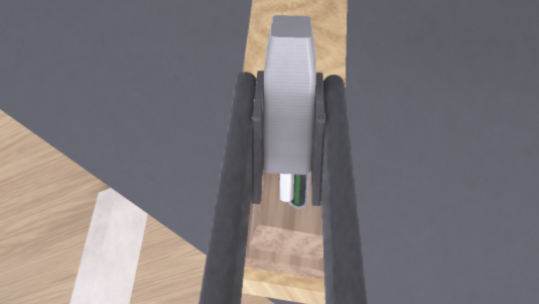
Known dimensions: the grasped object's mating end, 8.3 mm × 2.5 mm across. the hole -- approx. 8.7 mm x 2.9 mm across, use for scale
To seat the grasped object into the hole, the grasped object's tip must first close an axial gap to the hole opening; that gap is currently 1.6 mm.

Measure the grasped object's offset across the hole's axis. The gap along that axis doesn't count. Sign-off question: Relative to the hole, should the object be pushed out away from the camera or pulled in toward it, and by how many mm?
Out away from the camera, 2.8 mm

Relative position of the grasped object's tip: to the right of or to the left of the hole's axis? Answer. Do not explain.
Left

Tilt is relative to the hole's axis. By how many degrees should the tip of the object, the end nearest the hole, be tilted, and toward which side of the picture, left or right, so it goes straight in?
17.2° to the left

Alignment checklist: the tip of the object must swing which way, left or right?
left

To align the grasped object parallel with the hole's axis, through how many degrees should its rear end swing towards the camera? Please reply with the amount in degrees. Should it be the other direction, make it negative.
18.2

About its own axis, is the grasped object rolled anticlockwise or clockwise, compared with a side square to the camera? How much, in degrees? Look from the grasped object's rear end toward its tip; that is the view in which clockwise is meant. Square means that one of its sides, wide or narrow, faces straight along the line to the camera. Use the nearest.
0.0°
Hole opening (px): (298,186)
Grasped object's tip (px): (286,189)
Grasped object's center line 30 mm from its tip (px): (291,36)
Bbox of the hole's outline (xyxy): [290, 167, 306, 206]
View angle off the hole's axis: 36.0°
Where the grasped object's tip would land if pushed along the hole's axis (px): (284,194)
